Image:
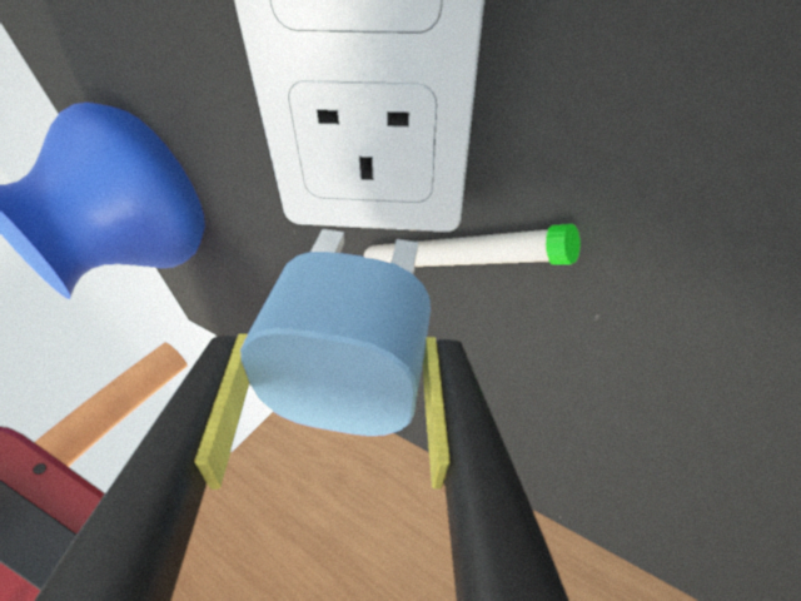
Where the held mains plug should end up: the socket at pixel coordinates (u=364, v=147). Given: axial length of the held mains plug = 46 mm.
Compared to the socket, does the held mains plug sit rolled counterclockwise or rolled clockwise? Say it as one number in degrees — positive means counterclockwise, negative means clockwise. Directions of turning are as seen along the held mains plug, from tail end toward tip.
-3
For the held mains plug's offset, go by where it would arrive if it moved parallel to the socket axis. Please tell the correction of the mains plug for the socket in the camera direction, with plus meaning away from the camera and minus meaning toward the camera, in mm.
-19 mm
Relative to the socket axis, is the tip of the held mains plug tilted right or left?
right
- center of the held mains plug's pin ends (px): (370, 265)
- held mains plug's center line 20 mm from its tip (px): (355, 311)
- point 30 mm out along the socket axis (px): (348, 197)
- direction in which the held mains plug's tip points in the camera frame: [0.16, -0.69, 0.70]
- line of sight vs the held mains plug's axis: 42°
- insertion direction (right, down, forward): [0.10, -0.71, 0.70]
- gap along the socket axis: 0.033 m
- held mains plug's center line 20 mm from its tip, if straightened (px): (359, 312)
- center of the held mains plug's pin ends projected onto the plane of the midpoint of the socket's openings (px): (383, 205)
